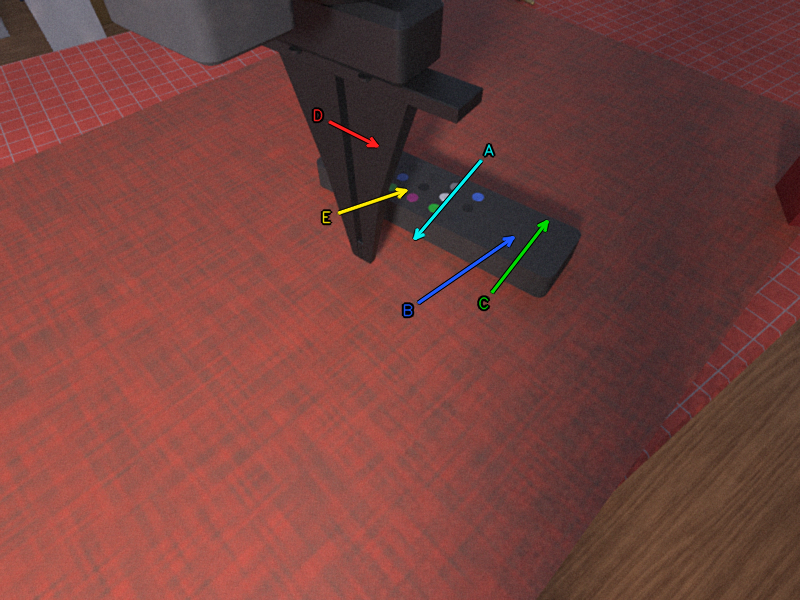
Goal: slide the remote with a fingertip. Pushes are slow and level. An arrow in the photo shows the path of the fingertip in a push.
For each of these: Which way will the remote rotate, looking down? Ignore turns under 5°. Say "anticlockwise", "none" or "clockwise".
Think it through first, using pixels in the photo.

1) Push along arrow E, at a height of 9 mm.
Center of mass: (438, 205)
Path: (339, 212) to (405, 190)
Looking along the push, its line passes 23 mm left of the center of mass.
Pushing on the left turns it clockwise.
Answer: clockwise
